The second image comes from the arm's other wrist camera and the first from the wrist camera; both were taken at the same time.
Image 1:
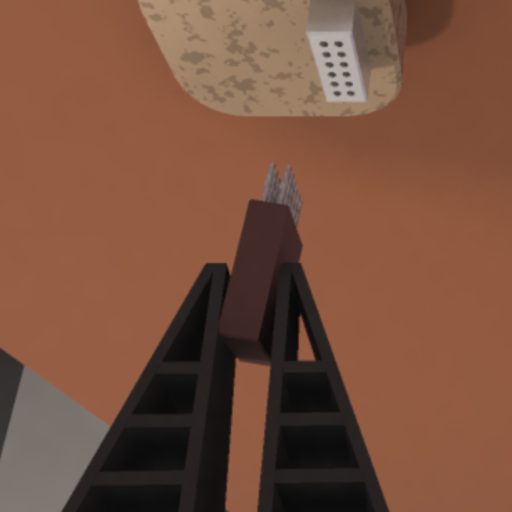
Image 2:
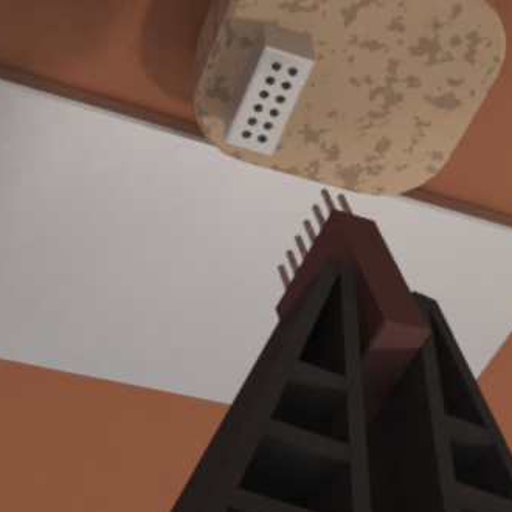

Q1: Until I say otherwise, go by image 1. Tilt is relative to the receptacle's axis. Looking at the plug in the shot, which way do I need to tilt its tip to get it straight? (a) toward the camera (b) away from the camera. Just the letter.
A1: b

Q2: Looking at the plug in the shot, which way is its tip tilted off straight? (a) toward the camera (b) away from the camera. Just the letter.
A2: a

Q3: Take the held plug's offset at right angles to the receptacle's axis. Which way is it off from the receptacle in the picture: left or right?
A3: Left

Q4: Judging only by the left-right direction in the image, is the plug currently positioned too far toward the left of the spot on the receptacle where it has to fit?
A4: Yes

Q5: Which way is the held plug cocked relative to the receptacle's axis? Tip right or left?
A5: right

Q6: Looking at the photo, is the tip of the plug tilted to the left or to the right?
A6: To the right.

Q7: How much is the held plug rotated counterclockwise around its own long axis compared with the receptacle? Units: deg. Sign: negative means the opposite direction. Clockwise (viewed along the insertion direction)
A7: -6

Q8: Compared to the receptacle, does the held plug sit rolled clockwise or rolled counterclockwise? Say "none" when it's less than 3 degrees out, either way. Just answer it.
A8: clockwise

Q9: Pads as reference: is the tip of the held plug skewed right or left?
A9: right

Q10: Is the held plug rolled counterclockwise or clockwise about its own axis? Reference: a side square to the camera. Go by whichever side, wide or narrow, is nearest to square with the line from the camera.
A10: counterclockwise

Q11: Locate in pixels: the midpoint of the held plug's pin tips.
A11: (287, 183)

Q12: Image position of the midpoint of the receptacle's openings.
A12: (338, 70)

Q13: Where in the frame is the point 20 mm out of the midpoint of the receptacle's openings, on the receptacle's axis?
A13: (326, 166)

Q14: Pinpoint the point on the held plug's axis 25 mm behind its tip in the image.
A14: (252, 330)

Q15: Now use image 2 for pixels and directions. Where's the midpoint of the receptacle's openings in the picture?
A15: (269, 104)

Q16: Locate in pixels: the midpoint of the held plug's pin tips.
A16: (310, 232)

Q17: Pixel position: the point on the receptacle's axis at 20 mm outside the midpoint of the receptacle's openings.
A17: (276, 186)

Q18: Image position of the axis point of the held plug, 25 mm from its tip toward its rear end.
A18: (364, 360)

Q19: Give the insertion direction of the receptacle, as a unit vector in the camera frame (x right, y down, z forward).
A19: [-0.12, -0.60, 0.79]

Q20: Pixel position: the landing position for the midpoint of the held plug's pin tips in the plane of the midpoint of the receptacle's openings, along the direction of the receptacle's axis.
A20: (297, 126)

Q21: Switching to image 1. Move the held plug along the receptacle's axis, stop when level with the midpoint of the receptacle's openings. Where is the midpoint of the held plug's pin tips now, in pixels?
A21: (304, 61)
